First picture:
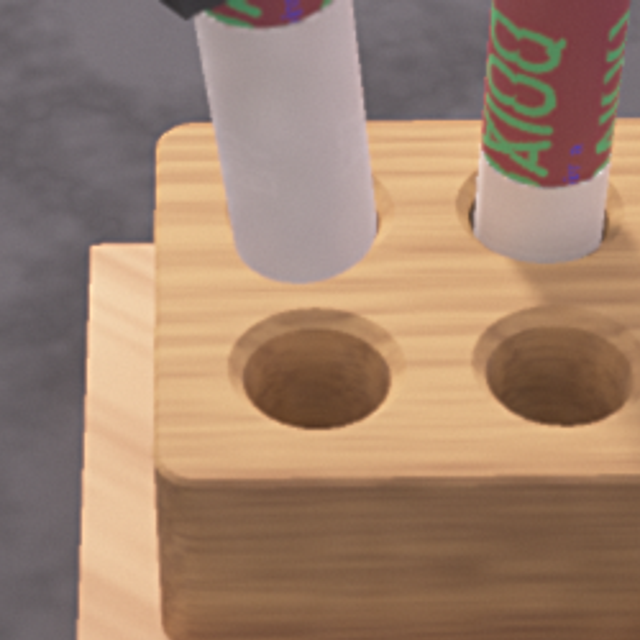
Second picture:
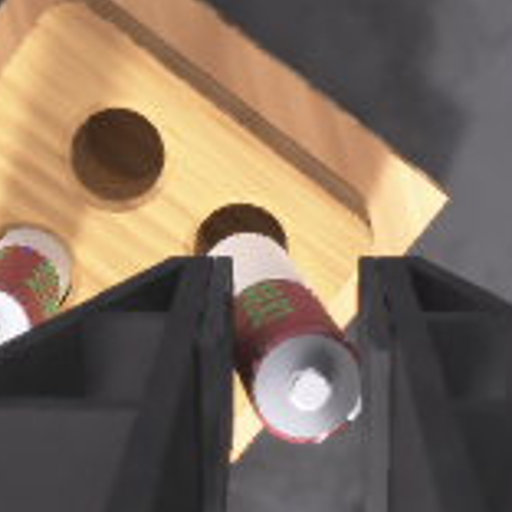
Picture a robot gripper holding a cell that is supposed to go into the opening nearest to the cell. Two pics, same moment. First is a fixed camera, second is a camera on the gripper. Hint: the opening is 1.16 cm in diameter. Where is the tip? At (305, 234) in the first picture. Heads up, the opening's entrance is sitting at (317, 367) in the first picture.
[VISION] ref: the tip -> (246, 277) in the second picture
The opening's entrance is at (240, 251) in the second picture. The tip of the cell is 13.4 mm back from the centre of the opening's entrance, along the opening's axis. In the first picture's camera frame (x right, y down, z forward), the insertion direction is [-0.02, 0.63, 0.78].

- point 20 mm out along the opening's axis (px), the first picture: (320, 157)
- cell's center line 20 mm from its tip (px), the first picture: (274, 19)
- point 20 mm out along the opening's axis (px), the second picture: (234, 289)
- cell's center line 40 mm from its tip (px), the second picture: (301, 374)
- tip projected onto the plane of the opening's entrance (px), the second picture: (249, 253)
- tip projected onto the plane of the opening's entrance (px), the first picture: (303, 372)
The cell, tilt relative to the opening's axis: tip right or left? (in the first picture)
right
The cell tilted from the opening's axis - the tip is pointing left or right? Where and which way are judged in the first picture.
right
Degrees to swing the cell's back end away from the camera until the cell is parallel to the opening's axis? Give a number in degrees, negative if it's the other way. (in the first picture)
6
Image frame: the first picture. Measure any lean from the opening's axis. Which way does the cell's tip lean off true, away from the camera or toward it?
Away
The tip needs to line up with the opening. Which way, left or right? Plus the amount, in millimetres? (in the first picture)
right, 1.0 mm
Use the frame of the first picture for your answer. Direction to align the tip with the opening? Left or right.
right
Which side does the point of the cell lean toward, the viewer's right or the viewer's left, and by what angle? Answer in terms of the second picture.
The viewer's left, 9°
